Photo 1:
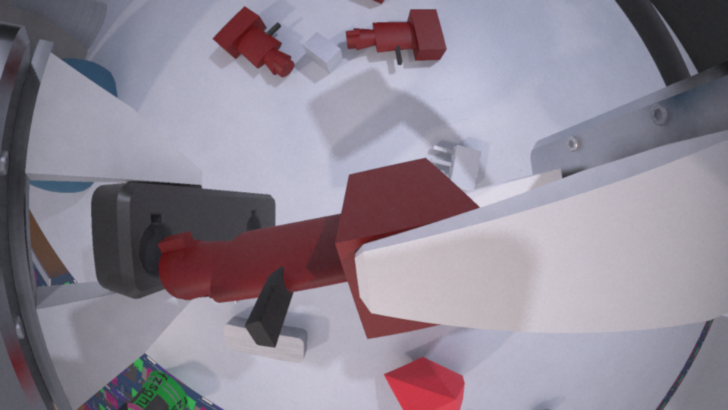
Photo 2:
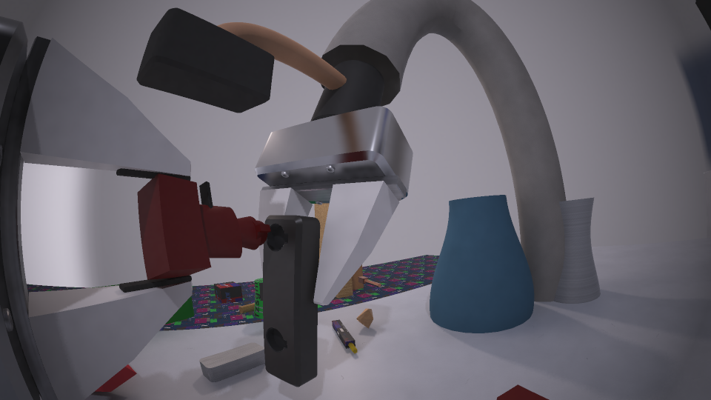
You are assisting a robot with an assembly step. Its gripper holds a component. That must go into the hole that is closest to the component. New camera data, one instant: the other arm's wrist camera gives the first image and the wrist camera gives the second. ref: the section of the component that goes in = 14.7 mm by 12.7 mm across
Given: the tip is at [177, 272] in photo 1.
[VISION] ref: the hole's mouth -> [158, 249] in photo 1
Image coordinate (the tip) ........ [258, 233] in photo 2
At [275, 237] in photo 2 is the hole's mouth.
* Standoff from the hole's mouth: 8 mm
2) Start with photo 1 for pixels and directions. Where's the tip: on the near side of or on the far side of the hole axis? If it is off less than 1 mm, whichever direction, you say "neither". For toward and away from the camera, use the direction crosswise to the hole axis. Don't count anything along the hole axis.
neither
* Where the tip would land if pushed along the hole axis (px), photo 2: [269, 233]
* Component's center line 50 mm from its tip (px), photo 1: [393, 232]
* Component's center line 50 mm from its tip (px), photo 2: [175, 229]
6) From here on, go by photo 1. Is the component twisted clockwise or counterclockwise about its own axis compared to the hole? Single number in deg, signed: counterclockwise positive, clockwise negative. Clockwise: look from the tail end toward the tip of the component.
21
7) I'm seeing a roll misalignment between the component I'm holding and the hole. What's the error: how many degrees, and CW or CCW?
21° CCW
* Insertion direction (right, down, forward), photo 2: [0.50, 0.12, 0.86]
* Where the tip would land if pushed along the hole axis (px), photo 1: [156, 268]
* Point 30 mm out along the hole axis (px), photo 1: [259, 259]
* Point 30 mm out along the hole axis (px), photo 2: [225, 235]
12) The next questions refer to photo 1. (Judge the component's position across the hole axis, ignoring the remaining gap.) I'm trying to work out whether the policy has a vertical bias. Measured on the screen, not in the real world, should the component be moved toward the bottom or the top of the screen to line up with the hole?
Top
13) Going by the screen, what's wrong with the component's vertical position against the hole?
It's low
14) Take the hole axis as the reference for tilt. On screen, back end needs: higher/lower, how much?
Lower, 12°
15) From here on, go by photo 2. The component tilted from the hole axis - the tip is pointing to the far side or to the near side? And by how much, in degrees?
Far side, 12°
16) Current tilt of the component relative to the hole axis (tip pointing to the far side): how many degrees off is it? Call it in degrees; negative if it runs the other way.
12
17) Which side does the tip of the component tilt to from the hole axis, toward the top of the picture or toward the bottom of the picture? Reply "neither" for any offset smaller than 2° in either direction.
neither
